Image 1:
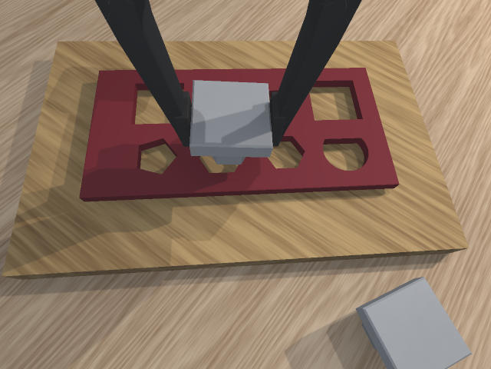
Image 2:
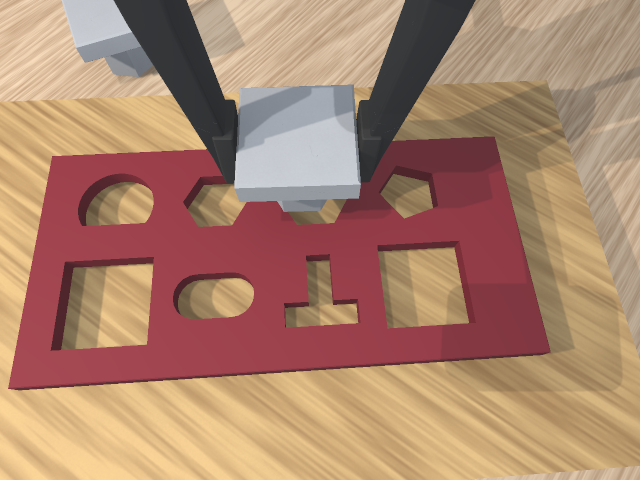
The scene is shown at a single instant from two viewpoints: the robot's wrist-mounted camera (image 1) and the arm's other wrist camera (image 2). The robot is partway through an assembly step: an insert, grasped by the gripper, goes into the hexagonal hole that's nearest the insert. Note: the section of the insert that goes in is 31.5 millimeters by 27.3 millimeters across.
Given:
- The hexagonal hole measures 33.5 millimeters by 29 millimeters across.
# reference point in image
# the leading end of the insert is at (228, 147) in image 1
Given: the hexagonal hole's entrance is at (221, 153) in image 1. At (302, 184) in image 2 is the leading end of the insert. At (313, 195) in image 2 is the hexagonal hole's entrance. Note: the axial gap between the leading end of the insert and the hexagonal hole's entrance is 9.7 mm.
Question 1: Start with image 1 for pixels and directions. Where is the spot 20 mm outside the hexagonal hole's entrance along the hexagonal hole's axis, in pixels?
(220, 138)
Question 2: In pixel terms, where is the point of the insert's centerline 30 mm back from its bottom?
(230, 120)
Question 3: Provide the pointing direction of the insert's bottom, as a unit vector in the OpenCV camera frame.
[-0.09, 0.39, 0.91]
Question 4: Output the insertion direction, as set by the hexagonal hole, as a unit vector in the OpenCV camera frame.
[-0.06, 0.39, 0.92]
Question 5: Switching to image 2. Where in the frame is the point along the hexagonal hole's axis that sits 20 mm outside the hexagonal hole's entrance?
(314, 172)
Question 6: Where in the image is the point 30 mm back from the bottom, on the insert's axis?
(298, 145)
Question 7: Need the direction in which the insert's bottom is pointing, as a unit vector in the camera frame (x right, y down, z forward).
[0.01, 0.39, 0.92]
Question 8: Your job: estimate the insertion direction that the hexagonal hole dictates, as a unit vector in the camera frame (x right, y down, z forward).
[-0.02, 0.39, 0.92]
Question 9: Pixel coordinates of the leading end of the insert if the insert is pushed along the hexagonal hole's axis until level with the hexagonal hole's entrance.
(302, 195)
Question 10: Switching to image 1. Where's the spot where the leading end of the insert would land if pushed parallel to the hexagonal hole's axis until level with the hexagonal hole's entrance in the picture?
(228, 154)
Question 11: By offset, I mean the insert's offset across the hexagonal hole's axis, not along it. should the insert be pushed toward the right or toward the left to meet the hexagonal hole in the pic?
toward the left
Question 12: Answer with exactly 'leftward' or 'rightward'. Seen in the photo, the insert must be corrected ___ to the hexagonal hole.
leftward
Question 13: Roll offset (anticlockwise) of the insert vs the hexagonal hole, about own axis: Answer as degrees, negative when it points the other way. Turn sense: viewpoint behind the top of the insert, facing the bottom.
-2
